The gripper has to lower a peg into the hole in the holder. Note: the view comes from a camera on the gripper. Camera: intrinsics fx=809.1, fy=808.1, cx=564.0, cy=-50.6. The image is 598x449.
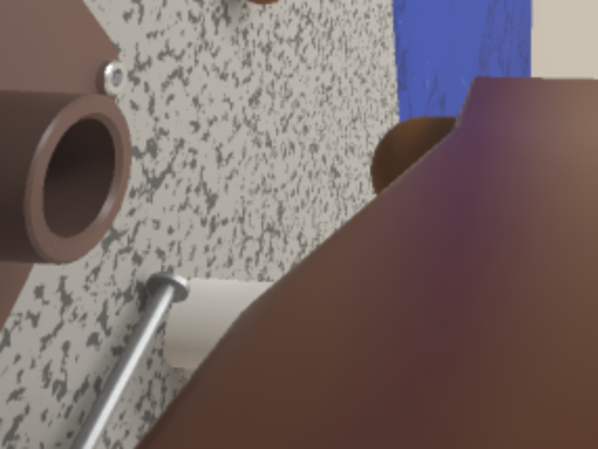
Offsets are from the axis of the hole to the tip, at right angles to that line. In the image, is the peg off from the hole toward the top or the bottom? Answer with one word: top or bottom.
top

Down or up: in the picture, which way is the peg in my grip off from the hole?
up

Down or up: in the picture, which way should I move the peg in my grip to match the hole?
down

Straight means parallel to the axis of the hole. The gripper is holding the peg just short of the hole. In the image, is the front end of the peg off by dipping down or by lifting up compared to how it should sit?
down

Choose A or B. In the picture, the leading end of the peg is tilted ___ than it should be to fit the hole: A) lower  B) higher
A

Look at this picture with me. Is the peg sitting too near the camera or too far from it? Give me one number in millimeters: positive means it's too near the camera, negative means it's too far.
-4.5 mm

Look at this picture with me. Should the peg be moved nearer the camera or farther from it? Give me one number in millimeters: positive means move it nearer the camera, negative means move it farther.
+4.5 mm
